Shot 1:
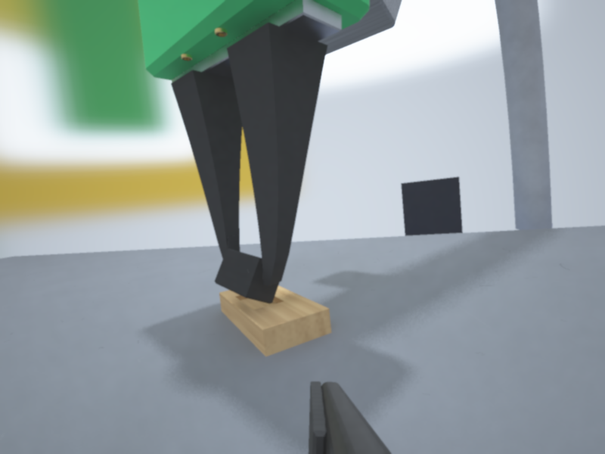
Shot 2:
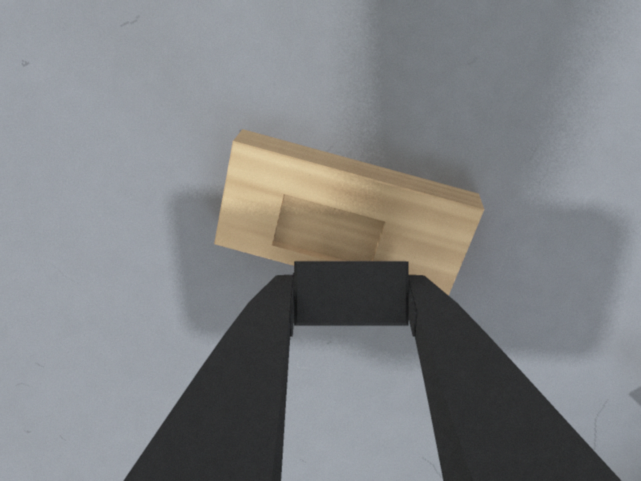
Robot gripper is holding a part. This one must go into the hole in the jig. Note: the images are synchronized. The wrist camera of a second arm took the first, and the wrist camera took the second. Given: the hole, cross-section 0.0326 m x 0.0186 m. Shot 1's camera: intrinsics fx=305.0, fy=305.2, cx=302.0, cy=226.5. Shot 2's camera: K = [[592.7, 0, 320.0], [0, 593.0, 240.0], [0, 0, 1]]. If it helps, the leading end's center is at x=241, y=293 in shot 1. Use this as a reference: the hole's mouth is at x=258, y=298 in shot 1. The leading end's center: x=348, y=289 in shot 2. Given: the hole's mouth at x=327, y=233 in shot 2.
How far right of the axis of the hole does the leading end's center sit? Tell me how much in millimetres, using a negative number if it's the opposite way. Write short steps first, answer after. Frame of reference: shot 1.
Leading end at x=241, y=293, hole at x=258, y=298
Gap along the axis ≈ 8.7 mm
Pushed straight in, it lands at x=243, y=308
Its miss has a component of 15.6 px left
Scale that way ≈ 1.79 px/mm
Offset = 15.6 / 1.79 = 8.7 mm
=> -8.7

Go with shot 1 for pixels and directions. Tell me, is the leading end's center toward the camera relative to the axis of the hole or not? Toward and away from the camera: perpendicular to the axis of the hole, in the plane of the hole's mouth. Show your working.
Shot 1: leading end at x=241, y=293, hole at x=258, y=298
Shot 2: leading end at x=348, y=289, hole at x=327, y=233
Let g be the gap along the axis, d the offset away from shot 1's camera, and s the offset to the right in shot 1
s ≈ -8.7 mm
In shot 1 it looks 4.2 mm out along the axis: 0.96 g + 0.29 d + 0.01 s = 4.2
In shot 2 it looks 10.1 mm across the axis (right is positive): -0.94 d + 0.35 s = 10.1
Solving: g = 8.7 mm, d = -14.0 mm
=> yes

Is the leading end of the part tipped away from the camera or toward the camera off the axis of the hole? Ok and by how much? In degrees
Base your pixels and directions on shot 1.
toward, 11°

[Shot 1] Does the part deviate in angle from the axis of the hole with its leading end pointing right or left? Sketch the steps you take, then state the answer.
Leading end at x=241, y=293
20 mm back along its center line: x=254, y=258
If it were straight, that would be at x=237, y=257
The difference has a component of 17.0 px right
At about 1.87 px/mm, that's 17.0 / 1.87 = 9.1 mm
Its tail end leans asin(9.1 / 20) = 27° that way, so its leading end points left
=> left

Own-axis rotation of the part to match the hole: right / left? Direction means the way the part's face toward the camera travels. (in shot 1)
left
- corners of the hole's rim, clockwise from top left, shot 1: x=234, y=296, x=262, y=289, x=284, y=301, x=252, y=310
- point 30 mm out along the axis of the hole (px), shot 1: x=252, y=249
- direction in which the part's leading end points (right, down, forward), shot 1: [-0.32, 0.93, -0.18]
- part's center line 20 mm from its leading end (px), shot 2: x=351, y=293
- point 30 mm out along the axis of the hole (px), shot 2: x=316, y=282
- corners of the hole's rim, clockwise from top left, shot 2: x=283, y=194, x=385, y=221, x=369, y=271, x=271, y=245
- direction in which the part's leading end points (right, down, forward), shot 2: [0.00, 0.03, 1.00]
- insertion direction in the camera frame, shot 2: [0.11, -0.45, 0.89]
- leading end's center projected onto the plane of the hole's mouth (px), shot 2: x=349, y=275
